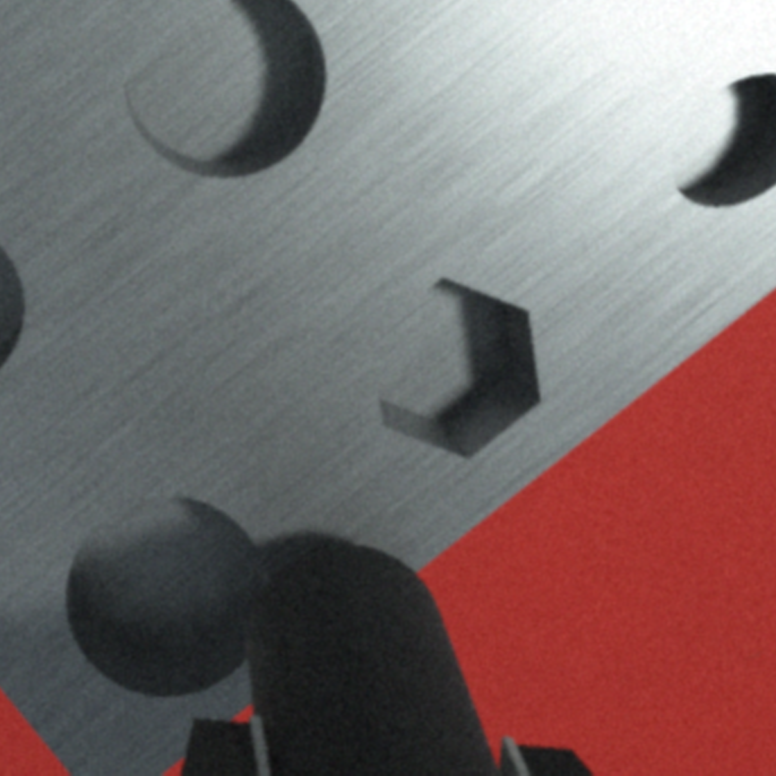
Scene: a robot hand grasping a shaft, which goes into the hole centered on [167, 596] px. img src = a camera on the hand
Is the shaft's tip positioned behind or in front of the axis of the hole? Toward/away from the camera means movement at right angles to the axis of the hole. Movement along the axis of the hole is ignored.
Behind
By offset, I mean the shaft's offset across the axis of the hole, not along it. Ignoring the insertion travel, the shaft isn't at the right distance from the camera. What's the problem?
It's too far from the camera.
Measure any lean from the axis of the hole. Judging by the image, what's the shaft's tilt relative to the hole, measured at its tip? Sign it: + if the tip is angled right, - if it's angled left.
2°
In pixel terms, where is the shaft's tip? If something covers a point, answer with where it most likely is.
(345, 641)
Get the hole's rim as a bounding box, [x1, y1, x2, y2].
[65, 496, 269, 697]
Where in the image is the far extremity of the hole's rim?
(185, 695)
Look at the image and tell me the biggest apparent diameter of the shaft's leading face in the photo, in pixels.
198
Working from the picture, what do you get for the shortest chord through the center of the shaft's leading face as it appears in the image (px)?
194
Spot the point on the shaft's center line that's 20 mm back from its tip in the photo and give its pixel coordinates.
(362, 717)
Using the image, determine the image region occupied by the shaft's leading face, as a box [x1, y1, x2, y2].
[246, 544, 444, 739]
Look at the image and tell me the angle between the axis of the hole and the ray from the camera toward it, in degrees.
25
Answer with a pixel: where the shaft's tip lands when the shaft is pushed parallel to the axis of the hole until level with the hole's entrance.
(337, 615)
